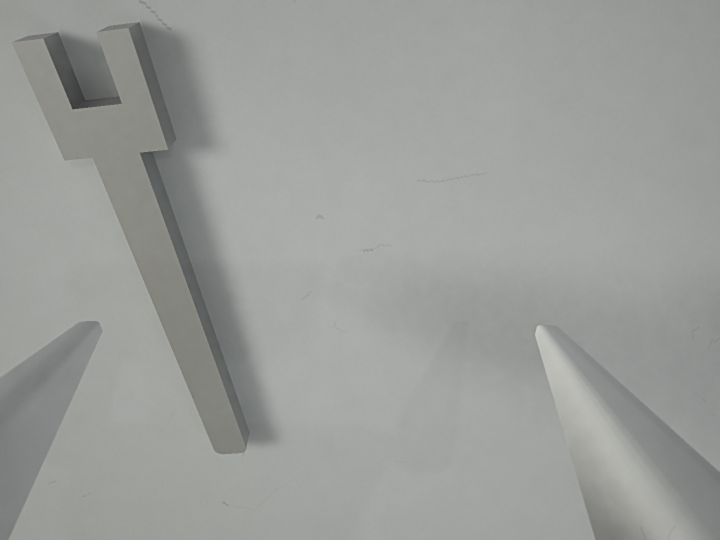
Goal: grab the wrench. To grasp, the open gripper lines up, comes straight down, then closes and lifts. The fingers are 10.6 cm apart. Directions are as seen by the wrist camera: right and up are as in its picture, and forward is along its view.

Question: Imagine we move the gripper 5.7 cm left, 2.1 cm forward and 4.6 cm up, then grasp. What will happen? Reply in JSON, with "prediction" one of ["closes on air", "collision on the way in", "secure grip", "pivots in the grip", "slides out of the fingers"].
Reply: {"prediction": "secure grip"}
